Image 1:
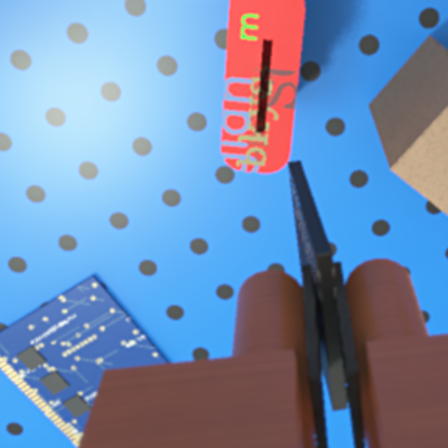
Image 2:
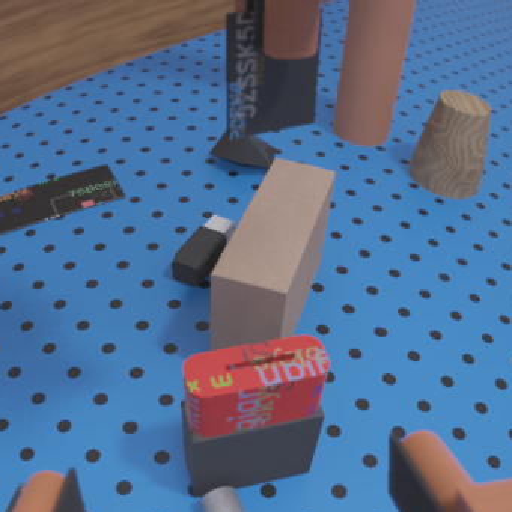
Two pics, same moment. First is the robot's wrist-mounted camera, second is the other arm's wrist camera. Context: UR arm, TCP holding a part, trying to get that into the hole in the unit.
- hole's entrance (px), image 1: (264, 87)
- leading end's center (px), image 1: (301, 229)
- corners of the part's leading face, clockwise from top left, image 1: (287, 161), (300, 159), (315, 291), (303, 293)
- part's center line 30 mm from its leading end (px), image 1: (330, 328)
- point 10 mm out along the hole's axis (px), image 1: (263, 98)
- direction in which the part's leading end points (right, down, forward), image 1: [-0.14, -0.44, 0.89]
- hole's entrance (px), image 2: (260, 361)
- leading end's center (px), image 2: (271, 129)
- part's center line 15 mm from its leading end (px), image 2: (273, 75)
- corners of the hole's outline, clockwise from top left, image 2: (224, 365), (293, 352), (295, 358), (226, 371)
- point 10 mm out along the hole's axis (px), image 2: (262, 342)
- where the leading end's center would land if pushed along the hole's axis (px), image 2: (253, 345)
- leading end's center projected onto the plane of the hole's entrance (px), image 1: (293, 88)

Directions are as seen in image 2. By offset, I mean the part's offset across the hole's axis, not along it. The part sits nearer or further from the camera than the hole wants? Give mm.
Further, 7.0 mm.

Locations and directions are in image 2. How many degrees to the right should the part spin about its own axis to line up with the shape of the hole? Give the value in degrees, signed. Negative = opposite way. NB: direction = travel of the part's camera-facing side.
-12

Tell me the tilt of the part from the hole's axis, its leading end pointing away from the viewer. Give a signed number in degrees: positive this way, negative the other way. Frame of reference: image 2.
-5

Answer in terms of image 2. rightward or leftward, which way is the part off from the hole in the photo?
leftward

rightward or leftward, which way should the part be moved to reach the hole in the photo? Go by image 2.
rightward
